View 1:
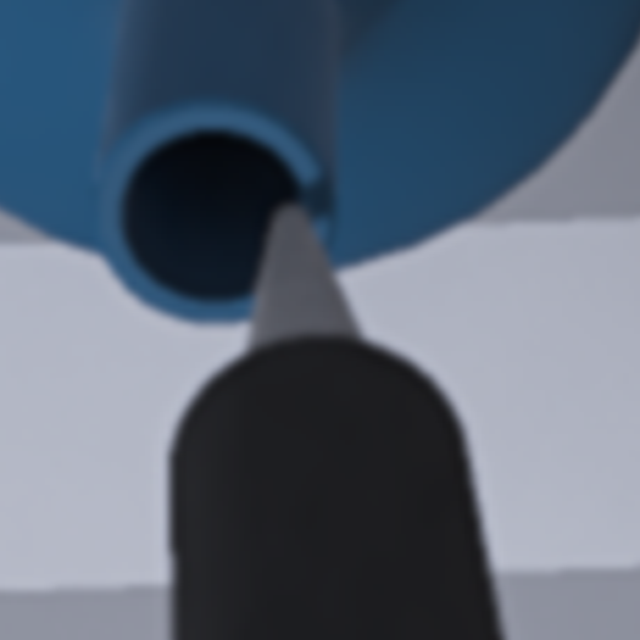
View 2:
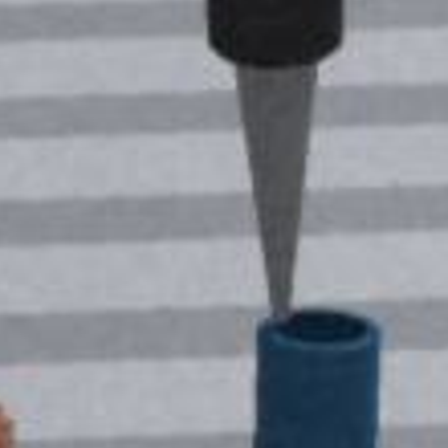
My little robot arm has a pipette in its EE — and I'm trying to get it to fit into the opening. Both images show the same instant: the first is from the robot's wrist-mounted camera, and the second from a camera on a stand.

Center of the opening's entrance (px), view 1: (213, 216)
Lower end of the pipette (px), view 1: (291, 222)
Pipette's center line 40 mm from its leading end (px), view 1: (329, 568)
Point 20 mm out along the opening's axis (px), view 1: (202, 371)
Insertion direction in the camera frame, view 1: [0.03, -0.44, 0.90]
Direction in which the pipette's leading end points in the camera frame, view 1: [-0.02, -0.44, 0.90]
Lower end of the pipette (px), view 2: (281, 318)
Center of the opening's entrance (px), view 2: (319, 327)
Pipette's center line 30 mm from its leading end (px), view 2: (275, 44)
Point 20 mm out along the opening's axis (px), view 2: (326, 146)
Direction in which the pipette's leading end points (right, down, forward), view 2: [0.06, 0.94, 0.34]
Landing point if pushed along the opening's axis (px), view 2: (280, 329)
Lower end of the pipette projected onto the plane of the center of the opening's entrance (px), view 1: (292, 214)

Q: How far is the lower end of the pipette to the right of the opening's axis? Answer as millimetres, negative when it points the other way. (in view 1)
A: +4

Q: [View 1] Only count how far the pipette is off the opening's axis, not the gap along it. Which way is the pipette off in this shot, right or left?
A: It's off to the right.

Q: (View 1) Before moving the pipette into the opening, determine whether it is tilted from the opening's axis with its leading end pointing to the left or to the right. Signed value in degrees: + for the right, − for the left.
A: -3.0

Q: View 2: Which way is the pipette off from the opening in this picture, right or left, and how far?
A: Left, 4 mm

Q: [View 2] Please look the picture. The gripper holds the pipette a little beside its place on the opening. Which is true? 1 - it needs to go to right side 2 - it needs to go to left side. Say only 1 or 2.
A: 1
